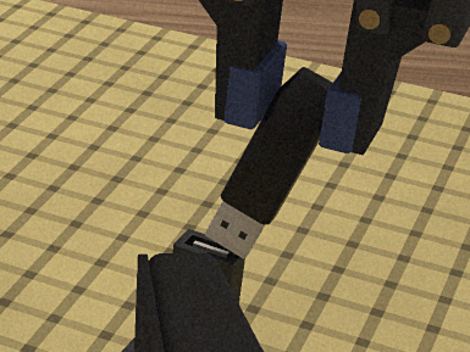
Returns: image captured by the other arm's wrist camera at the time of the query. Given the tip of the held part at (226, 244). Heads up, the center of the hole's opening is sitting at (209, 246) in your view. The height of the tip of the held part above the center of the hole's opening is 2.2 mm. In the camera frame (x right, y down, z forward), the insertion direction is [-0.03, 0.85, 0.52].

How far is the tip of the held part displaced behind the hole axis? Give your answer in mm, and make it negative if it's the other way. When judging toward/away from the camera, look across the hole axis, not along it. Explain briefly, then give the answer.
Tip at (226, 244), hole at (209, 246)
Gap along the axis ≈ 2.2 mm
Pushed straight in, it lands at (225, 251)
Its miss has a component of 3.4 px toward the viewer
Scale that way ≈ 2.12 px/mm
Offset = 3.4 / 2.12 = 1.6 mm
Final answer: -1.6
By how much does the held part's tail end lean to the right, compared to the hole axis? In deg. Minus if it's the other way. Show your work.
Tip at (226, 244)
30 mm back along its center line: (280, 148)
If it were straight, that would be at (239, 142)
The difference has a component of 41.8 px to the right
At about 4.16 px/mm, that's 41.8 / 4.16 = 10.0 mm
Its tail end leans asin(10.0 / 30) = 19° that way, so its tip points to the left
Final answer: 19
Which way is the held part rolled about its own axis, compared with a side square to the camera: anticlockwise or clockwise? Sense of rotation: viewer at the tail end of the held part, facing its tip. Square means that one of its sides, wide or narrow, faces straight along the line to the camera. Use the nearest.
Clockwise
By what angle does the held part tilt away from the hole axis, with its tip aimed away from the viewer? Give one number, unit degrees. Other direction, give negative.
-5
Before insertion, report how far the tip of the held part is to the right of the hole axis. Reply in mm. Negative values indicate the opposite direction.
4.1
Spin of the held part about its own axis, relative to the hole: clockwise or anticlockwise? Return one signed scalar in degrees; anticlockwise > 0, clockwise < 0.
5
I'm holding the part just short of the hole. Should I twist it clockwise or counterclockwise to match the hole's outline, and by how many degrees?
Clockwise, 5 degrees.
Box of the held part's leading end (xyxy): [203, 229, 249, 260]
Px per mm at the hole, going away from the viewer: 2.1
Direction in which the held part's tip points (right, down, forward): [-0.37, 0.80, 0.47]
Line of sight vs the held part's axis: 64 degrees
